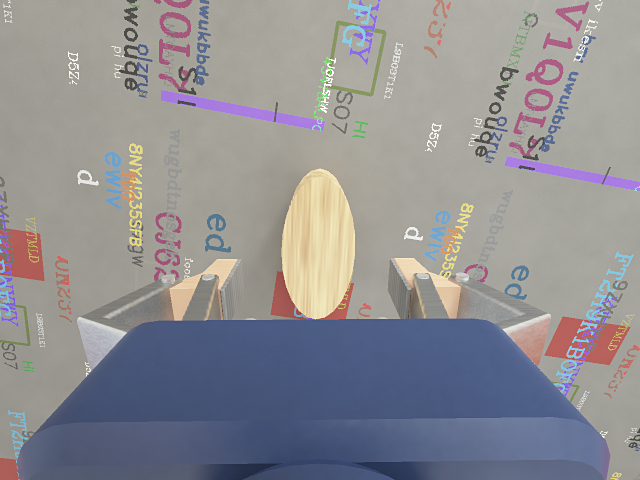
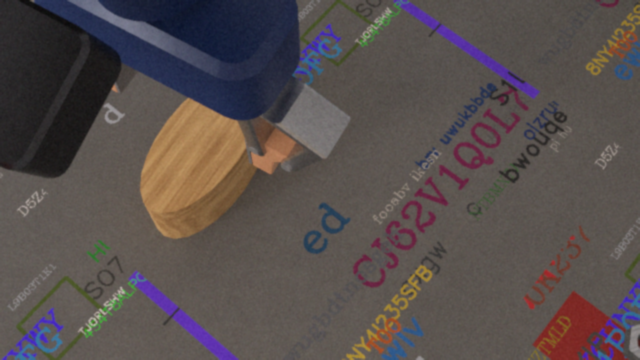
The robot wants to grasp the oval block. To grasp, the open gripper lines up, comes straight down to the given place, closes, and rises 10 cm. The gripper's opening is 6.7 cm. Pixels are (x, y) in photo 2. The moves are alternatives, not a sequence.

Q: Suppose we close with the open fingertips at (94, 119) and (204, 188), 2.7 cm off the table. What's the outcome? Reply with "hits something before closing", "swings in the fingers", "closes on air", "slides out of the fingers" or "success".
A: hits something before closing

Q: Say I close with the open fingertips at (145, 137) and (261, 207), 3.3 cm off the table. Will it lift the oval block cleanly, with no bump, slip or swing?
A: Yes

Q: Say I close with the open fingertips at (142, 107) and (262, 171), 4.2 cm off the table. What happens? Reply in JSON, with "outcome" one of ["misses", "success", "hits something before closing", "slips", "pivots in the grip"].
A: {"outcome": "misses"}
